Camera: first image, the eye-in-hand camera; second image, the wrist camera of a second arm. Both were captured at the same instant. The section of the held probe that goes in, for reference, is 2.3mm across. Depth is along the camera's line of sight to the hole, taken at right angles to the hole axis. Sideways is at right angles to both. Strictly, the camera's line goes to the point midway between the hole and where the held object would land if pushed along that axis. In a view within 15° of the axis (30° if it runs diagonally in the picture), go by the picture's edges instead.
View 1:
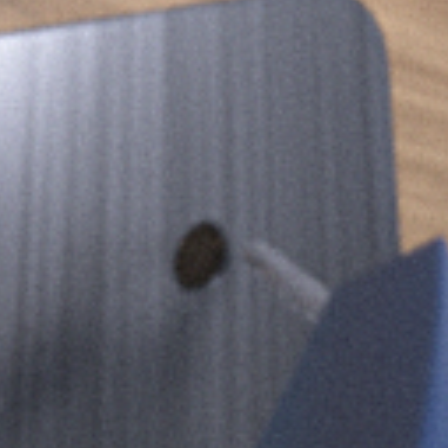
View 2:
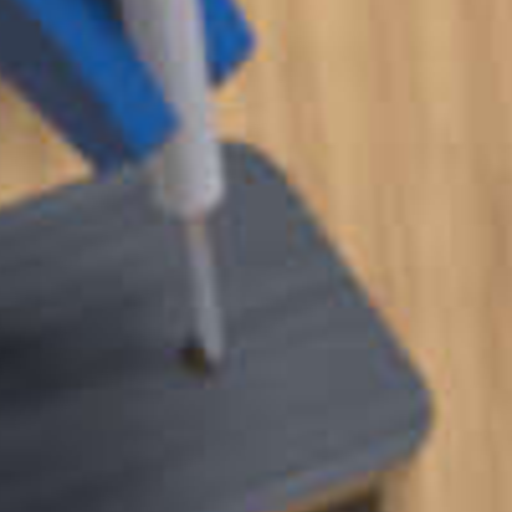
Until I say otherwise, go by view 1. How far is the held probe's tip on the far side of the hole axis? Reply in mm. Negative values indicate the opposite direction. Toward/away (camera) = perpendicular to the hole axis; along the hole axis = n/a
3.0
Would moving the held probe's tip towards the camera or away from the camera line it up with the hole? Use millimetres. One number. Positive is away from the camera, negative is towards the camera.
-3.0
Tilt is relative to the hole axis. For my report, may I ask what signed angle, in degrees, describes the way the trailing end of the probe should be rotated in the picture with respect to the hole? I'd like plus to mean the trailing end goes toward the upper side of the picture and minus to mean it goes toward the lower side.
+9°
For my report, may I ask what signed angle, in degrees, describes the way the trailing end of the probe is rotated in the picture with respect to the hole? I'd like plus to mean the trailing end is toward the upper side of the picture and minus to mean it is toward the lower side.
-9°
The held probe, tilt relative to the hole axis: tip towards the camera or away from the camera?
Away
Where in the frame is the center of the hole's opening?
[202, 256]
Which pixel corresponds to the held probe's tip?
[243, 246]
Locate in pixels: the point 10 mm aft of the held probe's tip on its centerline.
[282, 276]
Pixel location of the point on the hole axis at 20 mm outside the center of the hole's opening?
[311, 282]
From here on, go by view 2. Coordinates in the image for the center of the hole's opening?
[200, 355]
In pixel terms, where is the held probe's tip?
[215, 364]
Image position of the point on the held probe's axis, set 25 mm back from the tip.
[191, 207]
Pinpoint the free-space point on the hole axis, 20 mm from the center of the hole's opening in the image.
[209, 241]
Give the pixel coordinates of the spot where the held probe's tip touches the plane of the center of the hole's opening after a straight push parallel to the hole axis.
[214, 375]
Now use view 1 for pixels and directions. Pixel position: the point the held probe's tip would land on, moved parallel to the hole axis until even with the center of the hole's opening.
[234, 244]
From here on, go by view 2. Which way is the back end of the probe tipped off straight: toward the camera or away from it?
The back end is tipped away from the camera.
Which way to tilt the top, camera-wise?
Toward the camera.
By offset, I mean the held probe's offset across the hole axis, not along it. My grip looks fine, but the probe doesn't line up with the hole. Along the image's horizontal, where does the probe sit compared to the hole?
To the right of it.
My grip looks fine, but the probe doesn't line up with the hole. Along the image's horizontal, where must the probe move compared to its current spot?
To the left of it.
